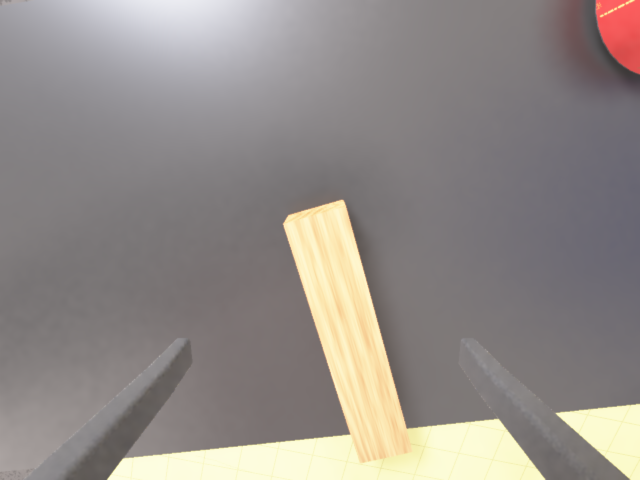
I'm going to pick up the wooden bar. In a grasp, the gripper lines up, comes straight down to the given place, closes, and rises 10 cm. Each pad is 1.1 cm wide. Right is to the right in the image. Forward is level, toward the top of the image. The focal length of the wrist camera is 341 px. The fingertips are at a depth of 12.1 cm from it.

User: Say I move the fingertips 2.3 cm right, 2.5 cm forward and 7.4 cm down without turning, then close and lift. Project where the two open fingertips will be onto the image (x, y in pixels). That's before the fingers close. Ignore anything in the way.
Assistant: (280, 235) and (454, 234)

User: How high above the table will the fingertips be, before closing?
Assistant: 2.5 cm

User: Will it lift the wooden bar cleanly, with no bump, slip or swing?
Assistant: Yes.

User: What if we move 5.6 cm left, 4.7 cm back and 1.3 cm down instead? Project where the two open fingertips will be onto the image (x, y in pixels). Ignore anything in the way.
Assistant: (81, 433) and (303, 433)

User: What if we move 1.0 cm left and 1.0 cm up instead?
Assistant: (150, 368) and (442, 369)

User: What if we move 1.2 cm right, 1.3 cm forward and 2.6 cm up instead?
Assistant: (196, 364) and (548, 365)

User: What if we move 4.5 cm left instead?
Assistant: (66, 350) and (332, 350)

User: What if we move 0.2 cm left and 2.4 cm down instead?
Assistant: (207, 320) and (433, 320)

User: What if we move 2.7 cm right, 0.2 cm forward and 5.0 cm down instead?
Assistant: (282, 292) and (475, 291)

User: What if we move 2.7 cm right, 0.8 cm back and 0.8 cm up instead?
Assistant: (263, 388) and (547, 388)

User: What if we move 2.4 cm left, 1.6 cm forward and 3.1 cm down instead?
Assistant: (159, 277) and (378, 276)
